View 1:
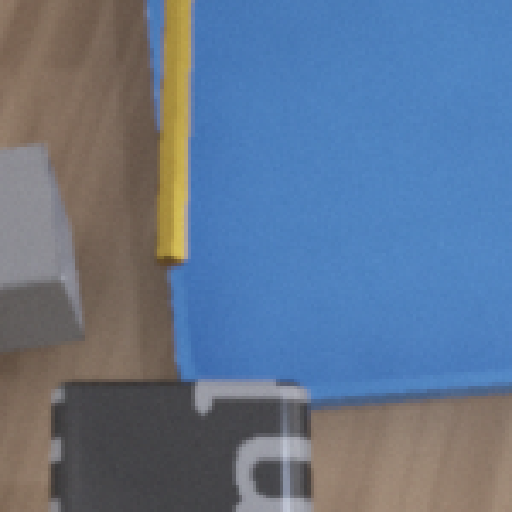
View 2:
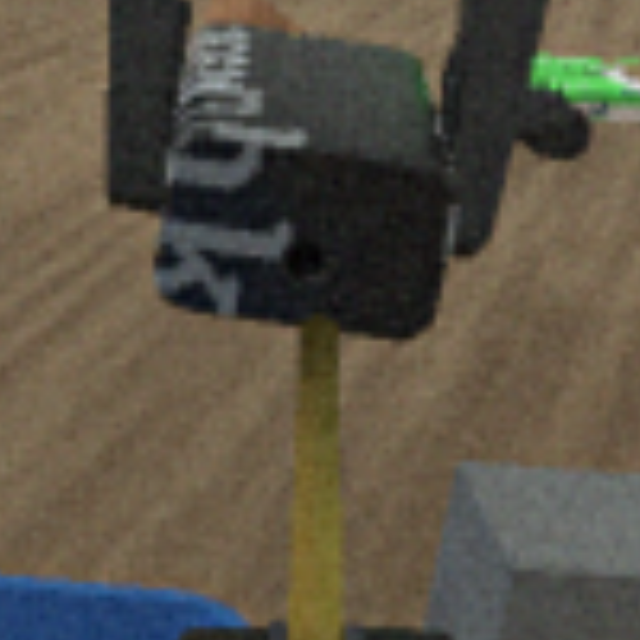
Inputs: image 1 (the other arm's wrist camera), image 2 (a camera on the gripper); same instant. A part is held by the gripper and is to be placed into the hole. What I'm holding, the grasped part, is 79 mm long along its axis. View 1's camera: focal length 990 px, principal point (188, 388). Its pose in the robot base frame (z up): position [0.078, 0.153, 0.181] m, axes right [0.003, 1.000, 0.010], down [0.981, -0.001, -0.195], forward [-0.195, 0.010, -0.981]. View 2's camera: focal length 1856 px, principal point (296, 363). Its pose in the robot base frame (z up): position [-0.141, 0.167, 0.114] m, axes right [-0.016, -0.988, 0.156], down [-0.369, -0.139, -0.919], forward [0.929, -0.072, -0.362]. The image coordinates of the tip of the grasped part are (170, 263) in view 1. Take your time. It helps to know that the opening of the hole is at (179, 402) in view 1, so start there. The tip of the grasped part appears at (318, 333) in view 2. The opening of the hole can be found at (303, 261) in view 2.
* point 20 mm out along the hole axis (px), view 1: (179, 261)
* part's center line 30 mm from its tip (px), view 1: (175, 68)
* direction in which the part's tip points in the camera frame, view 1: [-0.02, 0.97, -0.22]
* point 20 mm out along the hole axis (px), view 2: (306, 330)
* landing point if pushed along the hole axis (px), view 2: (314, 265)
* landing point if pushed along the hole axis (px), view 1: (170, 402)

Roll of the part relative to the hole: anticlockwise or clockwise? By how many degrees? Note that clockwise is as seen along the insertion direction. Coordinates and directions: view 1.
Hard to tell from this view: probably between 14.0 degrees clockwise and 25.0 degrees anticlockwise. A closer look or another angle would help.

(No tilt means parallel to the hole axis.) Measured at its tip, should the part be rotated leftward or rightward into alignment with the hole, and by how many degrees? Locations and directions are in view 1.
Rightward, 1.5°

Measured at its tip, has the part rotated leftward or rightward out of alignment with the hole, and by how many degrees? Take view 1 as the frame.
Leftward, 1.5°

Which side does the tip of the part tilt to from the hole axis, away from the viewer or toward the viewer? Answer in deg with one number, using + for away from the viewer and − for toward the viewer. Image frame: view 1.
0.2

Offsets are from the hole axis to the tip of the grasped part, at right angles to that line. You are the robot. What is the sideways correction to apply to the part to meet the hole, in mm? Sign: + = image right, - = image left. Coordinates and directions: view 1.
+1 mm

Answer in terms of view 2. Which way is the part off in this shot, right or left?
It's off to the right.

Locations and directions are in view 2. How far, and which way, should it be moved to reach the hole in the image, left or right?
1 mm left
